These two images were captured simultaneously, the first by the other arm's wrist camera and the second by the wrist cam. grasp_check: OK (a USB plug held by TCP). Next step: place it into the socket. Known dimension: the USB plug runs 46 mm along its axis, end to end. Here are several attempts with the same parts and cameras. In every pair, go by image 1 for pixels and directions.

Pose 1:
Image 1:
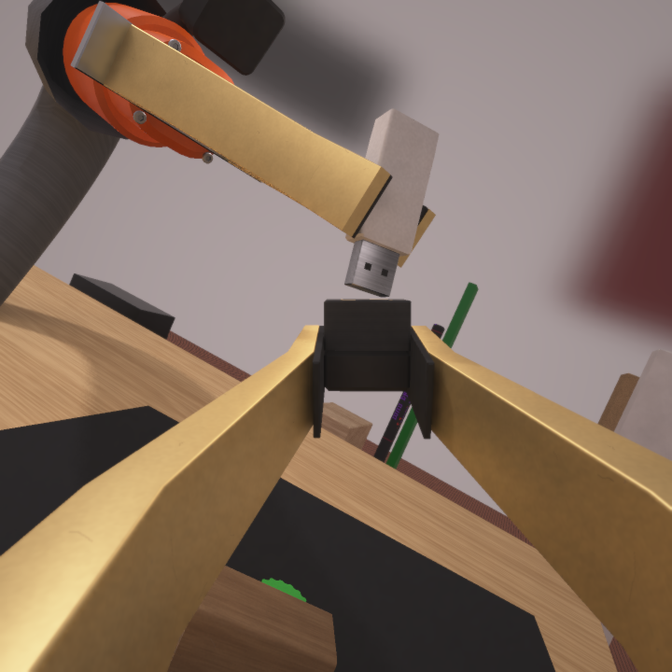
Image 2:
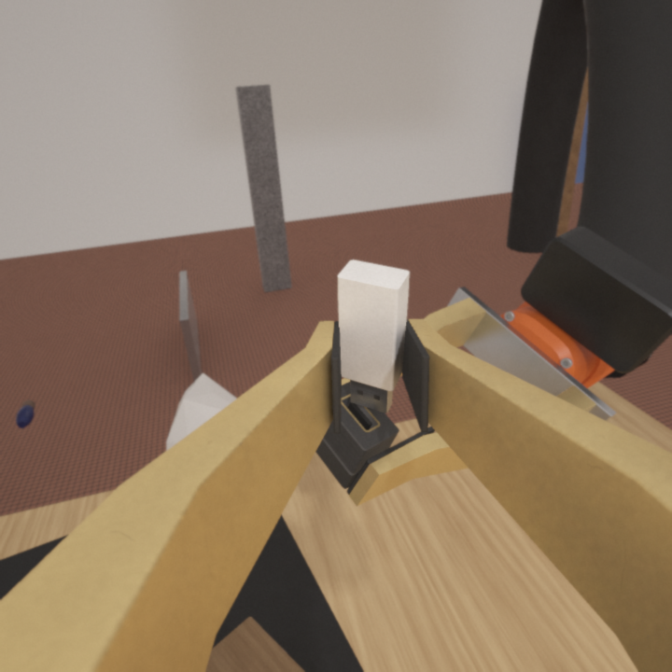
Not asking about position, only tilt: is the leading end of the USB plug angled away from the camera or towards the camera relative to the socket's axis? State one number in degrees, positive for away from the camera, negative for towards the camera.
-10
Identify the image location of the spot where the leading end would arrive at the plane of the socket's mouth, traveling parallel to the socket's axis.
(366, 300)
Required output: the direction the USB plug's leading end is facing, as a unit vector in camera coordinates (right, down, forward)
[-0.24, 0.97, -0.07]

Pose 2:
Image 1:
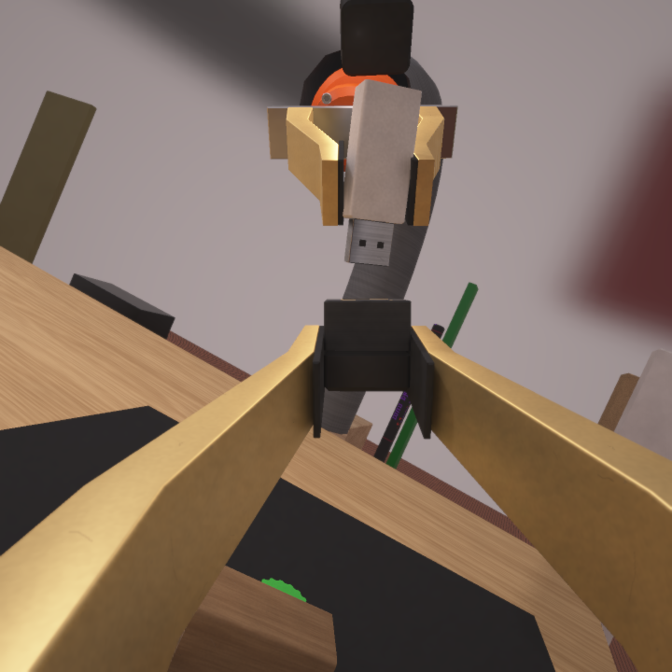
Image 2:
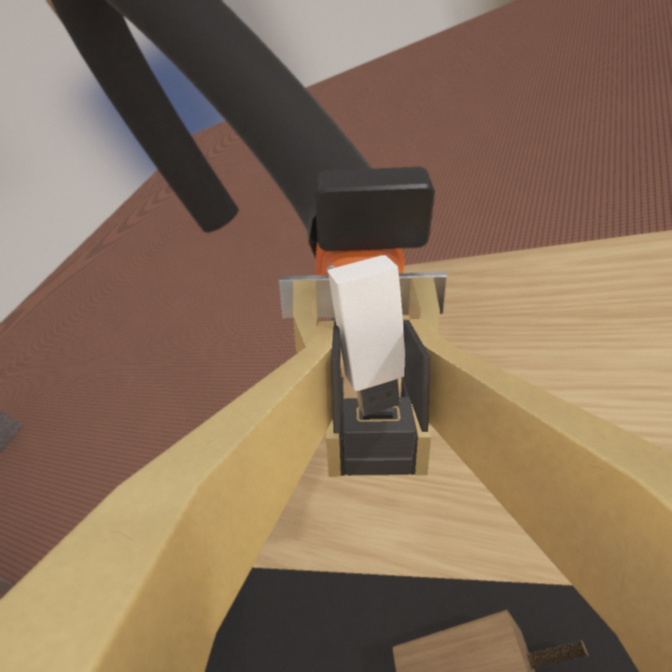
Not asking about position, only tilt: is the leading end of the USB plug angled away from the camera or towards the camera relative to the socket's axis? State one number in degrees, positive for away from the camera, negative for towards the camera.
+5
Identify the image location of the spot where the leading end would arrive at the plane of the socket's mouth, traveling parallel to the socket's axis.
(365, 299)
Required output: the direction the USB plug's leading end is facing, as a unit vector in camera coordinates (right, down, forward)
[-0.11, 0.97, 0.19]

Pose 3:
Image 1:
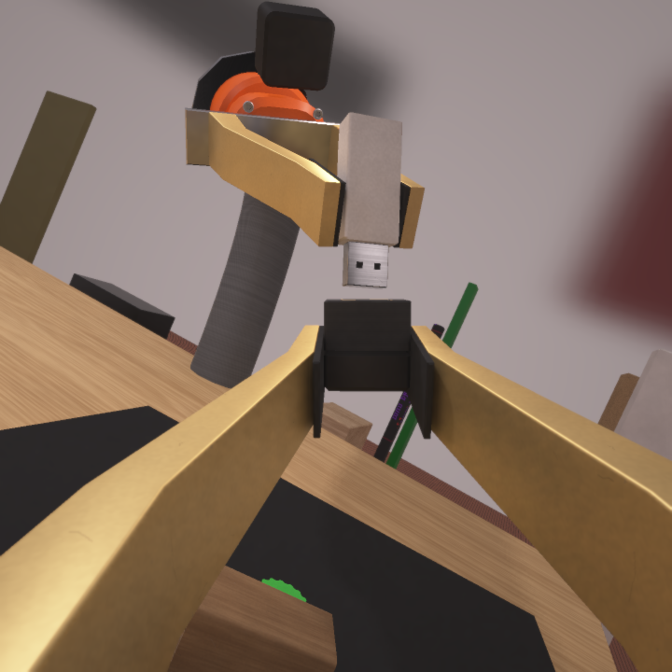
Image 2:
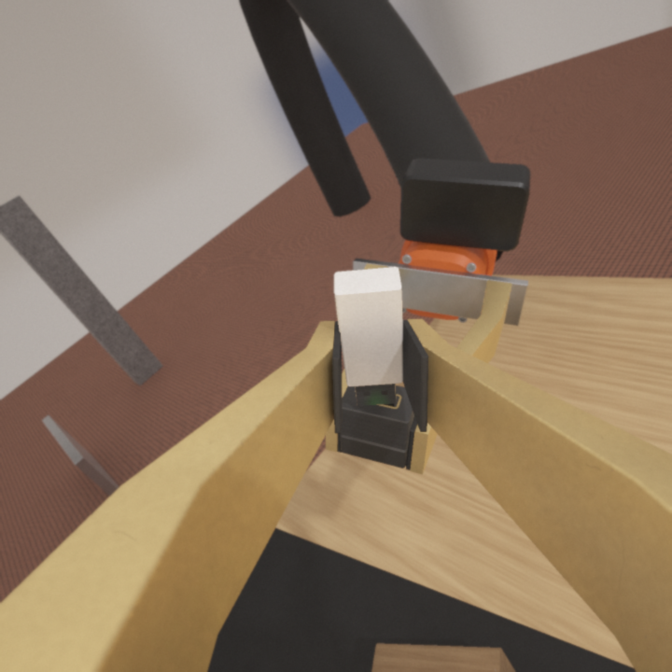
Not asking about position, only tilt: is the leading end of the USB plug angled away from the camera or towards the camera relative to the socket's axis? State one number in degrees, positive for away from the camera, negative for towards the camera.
-6
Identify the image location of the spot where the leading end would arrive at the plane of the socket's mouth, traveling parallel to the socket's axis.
(364, 299)
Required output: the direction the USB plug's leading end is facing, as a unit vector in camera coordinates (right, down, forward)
[-0.04, 1.00, -0.01]

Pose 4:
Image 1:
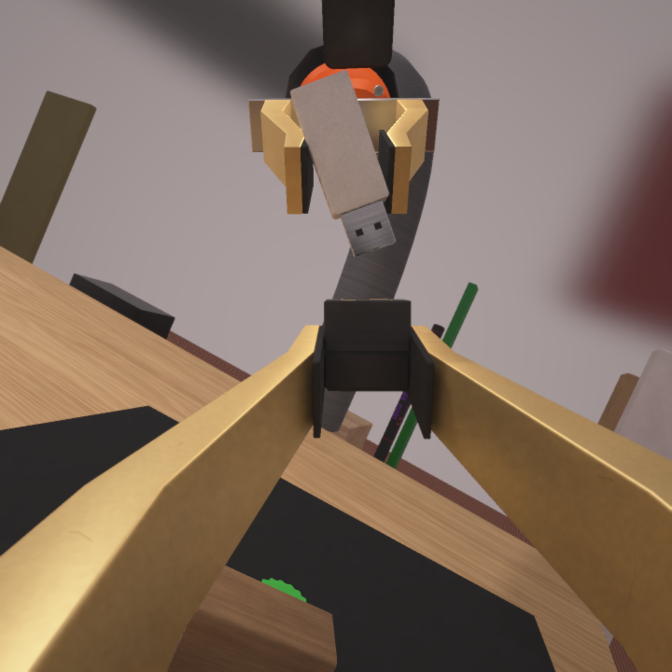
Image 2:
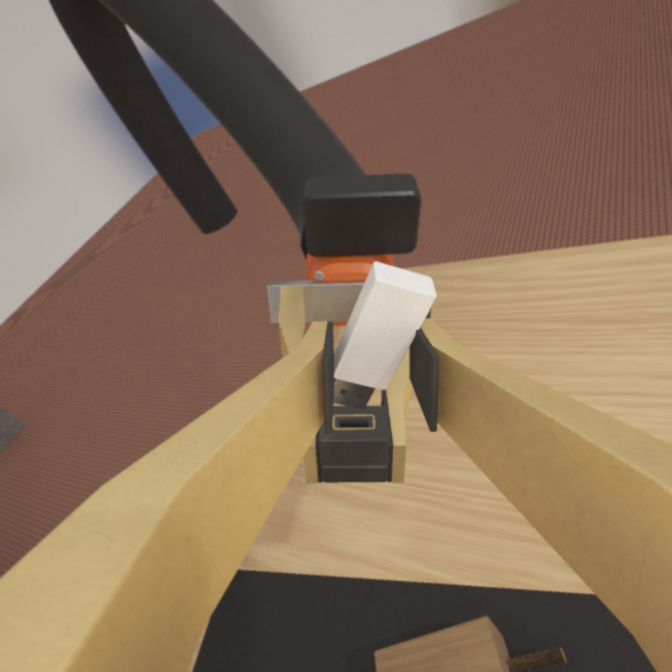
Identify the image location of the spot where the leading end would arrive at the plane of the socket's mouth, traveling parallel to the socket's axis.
(374, 299)
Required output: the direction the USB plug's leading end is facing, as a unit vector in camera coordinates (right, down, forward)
[0.33, 0.94, 0.08]

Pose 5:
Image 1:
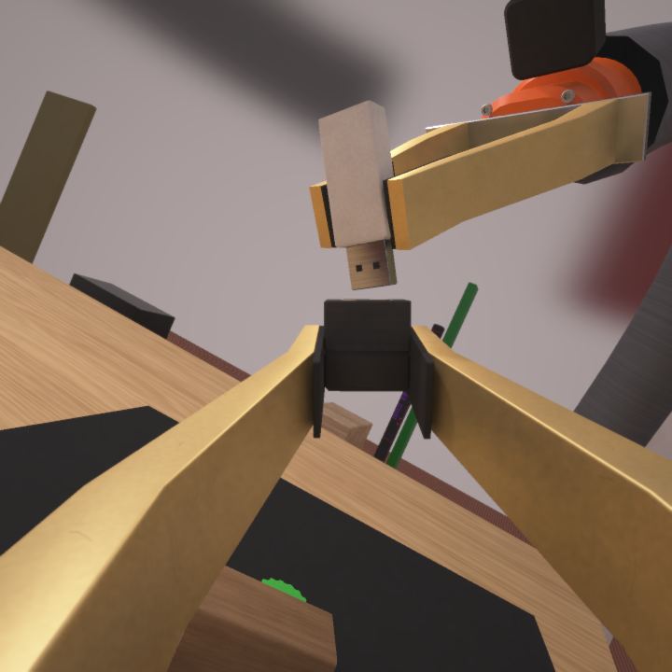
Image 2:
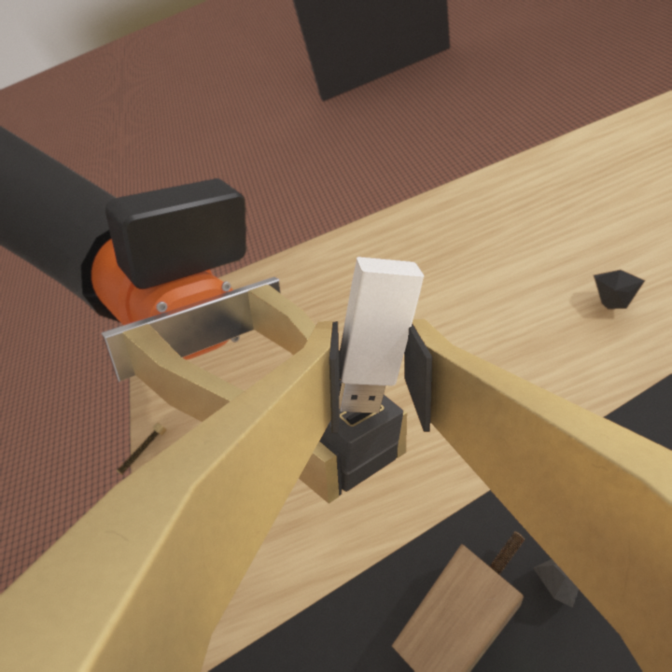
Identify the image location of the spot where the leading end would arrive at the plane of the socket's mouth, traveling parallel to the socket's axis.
(374, 299)
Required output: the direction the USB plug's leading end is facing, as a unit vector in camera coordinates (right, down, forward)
[0.14, 0.99, 0.09]
